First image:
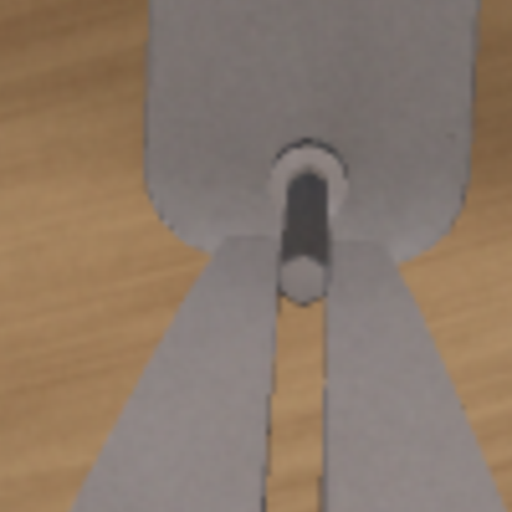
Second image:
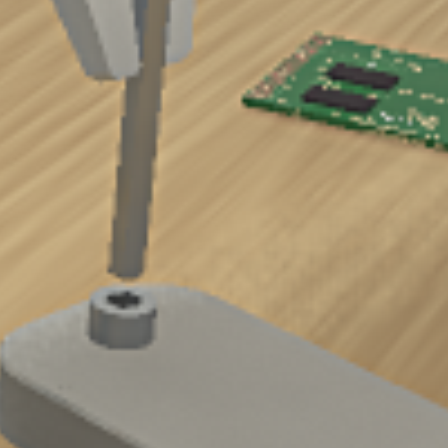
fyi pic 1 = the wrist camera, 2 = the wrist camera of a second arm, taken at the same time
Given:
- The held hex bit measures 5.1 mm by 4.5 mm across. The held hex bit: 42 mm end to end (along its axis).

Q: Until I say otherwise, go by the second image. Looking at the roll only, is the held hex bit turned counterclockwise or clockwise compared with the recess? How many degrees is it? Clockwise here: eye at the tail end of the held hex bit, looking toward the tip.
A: Hard to tell from this view: probably between 8.0 degrees clockwise and 19.0 degrees counterclockwise. I'd look again from closer, or from another side.
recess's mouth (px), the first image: (308, 185)
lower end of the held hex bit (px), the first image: (307, 191)
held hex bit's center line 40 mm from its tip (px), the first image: (303, 276)
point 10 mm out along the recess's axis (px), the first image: (307, 201)
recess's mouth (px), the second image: (123, 300)
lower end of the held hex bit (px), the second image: (126, 272)
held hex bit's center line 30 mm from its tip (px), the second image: (145, 62)
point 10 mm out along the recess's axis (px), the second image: (129, 233)
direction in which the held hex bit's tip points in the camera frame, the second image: [-0.05, 0.87, 0.50]
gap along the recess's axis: 4 mm
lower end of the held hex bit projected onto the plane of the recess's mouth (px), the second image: (123, 300)
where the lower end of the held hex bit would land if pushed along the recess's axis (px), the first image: (308, 185)
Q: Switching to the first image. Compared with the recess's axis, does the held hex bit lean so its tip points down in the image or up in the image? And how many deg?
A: 0.0 degrees
